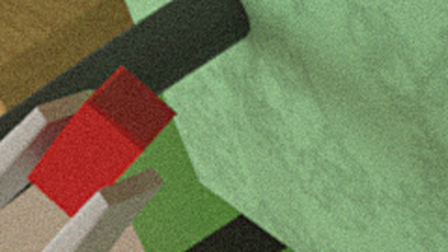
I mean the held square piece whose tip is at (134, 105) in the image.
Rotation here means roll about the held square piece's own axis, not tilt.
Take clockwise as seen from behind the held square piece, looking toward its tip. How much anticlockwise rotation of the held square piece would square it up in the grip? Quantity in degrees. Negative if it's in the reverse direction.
+17
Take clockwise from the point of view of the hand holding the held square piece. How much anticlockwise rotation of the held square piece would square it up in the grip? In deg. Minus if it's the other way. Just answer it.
+17
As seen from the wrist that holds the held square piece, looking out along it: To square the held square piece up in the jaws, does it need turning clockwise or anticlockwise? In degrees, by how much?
Anticlockwise, 17°
